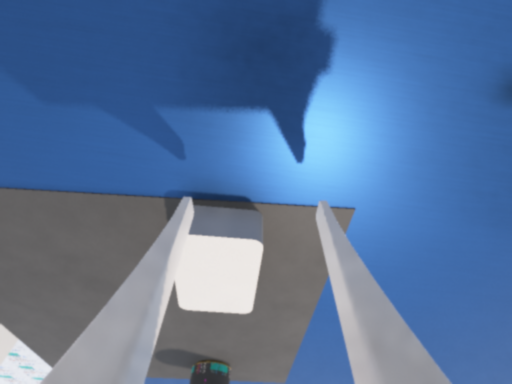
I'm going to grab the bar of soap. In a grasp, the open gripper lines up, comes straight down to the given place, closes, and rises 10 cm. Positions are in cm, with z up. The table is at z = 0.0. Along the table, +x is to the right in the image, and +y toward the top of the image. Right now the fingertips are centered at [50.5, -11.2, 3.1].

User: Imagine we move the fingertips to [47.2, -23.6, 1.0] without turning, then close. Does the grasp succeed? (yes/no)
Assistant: no

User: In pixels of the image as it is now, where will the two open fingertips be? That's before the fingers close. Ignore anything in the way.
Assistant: [181, 294] and [255, 296]

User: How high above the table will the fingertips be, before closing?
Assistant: 1.0 cm
